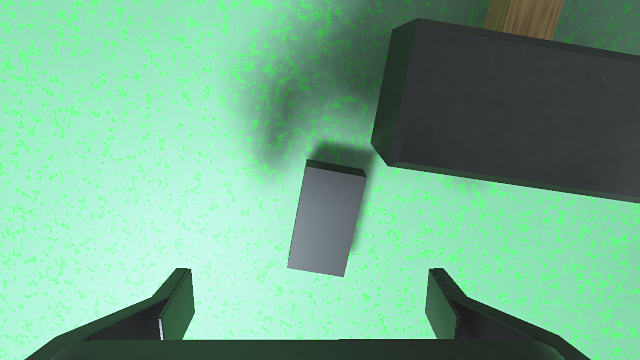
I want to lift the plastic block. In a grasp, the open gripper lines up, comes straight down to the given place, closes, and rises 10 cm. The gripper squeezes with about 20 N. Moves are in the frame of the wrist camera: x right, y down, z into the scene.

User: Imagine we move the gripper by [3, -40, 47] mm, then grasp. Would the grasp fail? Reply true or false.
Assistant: false

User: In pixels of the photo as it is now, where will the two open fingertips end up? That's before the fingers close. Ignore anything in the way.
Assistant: [228, 185] and [407, 186]
